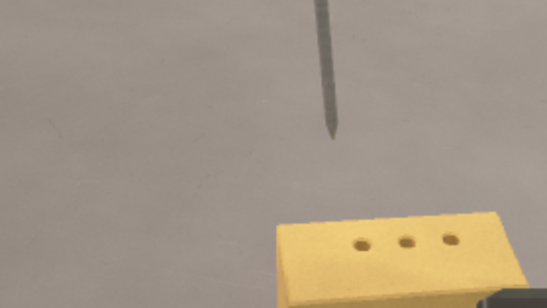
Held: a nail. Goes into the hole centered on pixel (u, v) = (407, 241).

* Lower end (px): (333, 140)
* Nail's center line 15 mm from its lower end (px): (327, 69)
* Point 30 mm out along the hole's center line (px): (419, 120)
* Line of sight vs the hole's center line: 51°
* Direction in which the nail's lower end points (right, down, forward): [0.03, 0.80, 0.60]
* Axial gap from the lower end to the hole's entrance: 27 mm
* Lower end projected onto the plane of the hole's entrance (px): (329, 249)
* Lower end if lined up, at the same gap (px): (418, 134)
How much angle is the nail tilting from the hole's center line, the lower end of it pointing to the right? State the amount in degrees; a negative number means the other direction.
+6
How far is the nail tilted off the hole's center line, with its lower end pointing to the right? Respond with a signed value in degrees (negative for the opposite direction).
+6
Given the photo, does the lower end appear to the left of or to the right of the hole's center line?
Left
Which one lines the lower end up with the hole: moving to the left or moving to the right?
Right
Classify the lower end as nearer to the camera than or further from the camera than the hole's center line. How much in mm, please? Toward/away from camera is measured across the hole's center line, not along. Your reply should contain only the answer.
4 mm nearer
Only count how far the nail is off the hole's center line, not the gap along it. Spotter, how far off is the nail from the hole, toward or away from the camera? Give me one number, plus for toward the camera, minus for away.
+4 mm
